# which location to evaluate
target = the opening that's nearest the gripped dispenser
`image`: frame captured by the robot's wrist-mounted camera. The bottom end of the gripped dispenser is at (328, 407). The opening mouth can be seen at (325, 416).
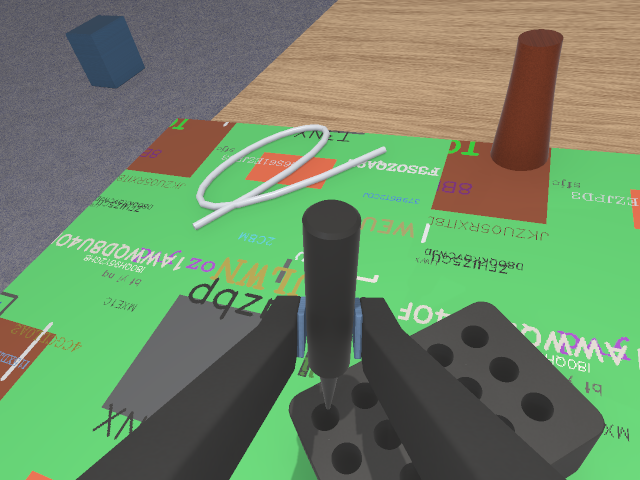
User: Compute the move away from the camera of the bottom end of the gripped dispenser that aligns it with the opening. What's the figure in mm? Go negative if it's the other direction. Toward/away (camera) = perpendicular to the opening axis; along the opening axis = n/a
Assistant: -2

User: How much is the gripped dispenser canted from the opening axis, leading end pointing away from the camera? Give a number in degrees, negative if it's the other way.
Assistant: 2

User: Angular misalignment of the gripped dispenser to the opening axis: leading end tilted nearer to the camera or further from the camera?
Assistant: Further

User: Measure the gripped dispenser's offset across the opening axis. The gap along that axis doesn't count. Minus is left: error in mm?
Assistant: 2 mm

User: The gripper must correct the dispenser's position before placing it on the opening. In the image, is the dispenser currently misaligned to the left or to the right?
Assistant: To the right

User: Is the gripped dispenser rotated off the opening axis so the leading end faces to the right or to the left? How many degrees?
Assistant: 8° left

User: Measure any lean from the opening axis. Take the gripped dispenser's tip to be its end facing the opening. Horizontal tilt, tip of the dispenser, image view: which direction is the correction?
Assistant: Right
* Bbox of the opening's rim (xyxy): [311, 403, 339, 430]
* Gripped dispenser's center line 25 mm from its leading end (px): (328, 373)
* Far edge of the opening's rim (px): (321, 403)
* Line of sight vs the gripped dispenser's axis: 25°
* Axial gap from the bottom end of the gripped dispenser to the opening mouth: 3 mm
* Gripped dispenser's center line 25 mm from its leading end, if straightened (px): (318, 373)
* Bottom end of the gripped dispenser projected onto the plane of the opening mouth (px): (329, 411)
